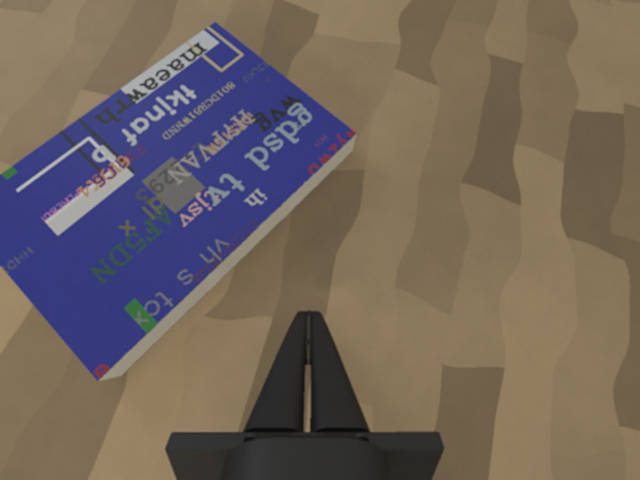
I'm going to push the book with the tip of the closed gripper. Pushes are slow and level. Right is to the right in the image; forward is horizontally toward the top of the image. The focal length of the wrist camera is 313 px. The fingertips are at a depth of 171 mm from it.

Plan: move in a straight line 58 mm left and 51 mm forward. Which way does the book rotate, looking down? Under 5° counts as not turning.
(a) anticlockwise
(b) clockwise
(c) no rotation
c
